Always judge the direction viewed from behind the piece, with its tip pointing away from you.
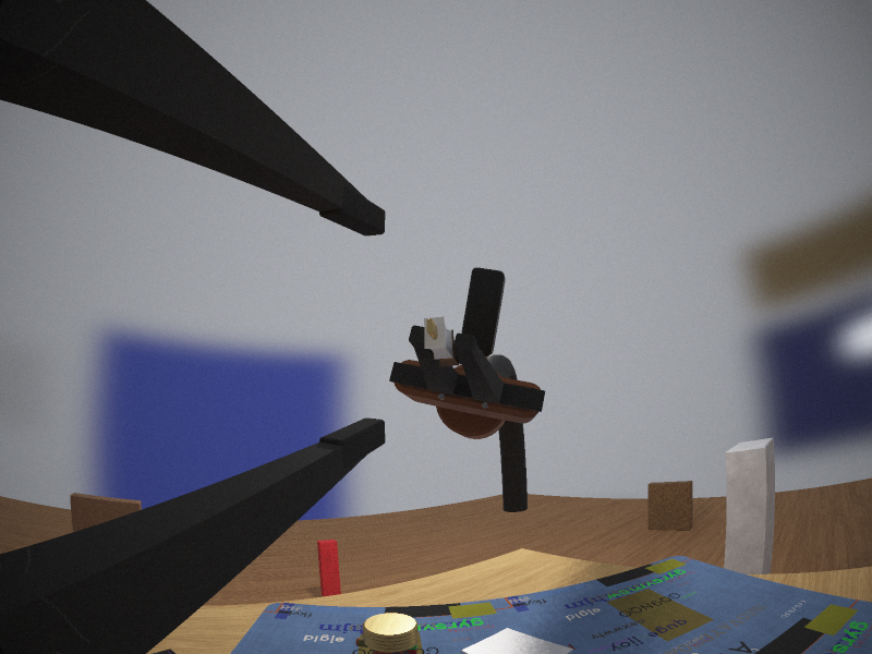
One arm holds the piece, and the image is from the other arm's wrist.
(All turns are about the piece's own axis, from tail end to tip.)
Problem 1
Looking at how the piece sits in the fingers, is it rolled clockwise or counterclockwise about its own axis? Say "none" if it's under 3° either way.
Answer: clockwise
